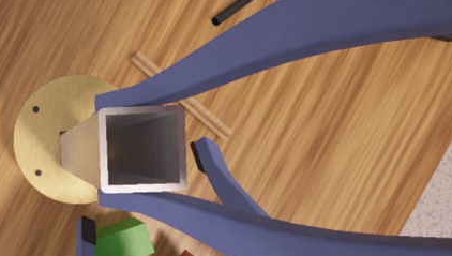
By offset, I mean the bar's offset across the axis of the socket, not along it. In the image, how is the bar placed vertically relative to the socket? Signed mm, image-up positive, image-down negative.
-2 mm
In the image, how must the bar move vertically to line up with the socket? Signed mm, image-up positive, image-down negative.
+2 mm
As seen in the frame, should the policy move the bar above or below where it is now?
Above
